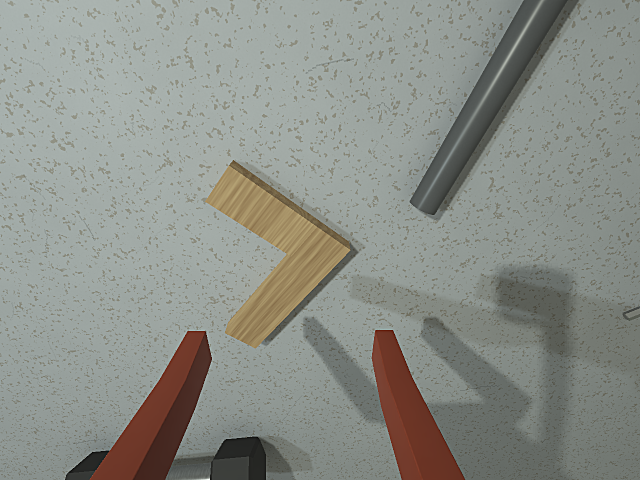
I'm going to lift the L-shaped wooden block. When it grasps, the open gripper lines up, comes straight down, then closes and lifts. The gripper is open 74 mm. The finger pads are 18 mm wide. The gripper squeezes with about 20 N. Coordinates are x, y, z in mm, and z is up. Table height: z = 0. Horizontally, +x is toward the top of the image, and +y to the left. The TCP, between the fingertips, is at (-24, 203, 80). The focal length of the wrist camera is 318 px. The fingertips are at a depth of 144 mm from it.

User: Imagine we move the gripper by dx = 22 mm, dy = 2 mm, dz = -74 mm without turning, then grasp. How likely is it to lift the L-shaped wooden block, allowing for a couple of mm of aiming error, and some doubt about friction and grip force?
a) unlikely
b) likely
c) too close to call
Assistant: c

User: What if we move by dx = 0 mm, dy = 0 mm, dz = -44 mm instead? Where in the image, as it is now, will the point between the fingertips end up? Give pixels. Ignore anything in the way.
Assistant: (296, 285)

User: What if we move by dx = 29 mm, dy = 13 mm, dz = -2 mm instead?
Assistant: (256, 291)

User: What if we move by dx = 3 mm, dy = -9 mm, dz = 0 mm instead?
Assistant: (311, 340)

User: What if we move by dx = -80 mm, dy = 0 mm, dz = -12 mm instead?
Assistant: (298, 423)
